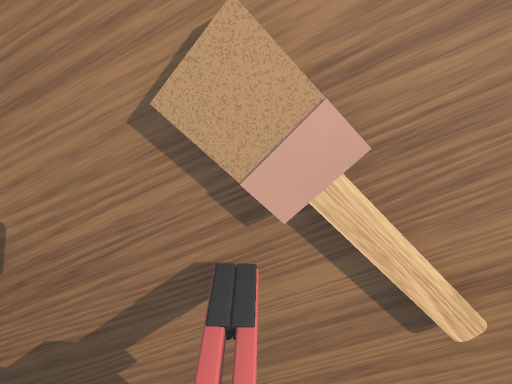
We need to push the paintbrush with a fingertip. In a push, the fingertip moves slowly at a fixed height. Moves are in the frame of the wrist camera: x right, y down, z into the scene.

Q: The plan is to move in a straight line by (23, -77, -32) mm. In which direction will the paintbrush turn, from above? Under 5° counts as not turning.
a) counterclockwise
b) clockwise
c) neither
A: b

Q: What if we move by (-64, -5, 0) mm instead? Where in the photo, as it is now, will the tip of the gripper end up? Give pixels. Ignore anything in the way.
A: (106, 260)
